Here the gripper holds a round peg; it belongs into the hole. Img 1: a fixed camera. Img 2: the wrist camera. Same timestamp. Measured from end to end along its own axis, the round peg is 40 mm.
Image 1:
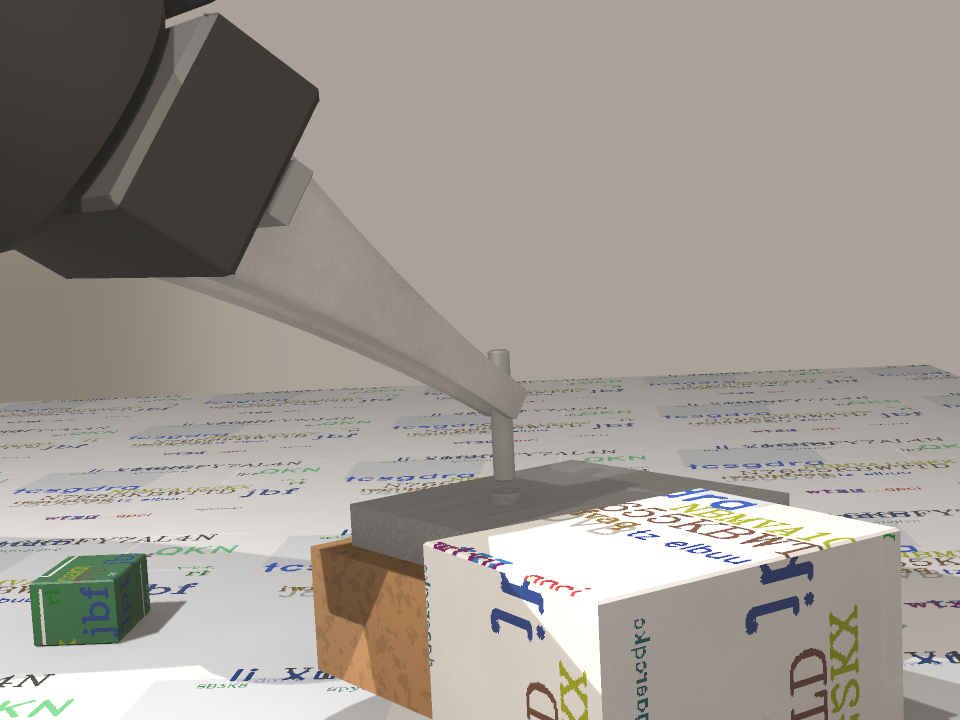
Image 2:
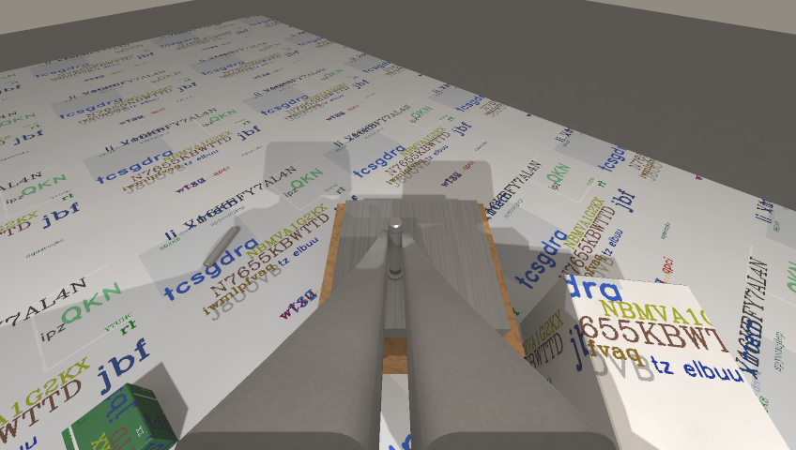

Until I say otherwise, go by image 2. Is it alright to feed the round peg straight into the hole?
Yes. It's lined up and straight, so slide it straight in.
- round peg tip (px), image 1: (504,480)
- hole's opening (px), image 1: (505,491)
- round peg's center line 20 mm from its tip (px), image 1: (501,414)
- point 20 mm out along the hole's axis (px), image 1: (502,425)
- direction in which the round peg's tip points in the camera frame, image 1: [0.05, 0.99, 0.10]
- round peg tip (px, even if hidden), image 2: (395,266)
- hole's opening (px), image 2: (395,269)
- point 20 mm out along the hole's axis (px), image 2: (395,249)
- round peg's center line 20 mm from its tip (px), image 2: (395,246)
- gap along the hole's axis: 3.3 mm
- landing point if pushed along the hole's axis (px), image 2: (395,269)
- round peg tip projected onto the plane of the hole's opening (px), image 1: (505,491)
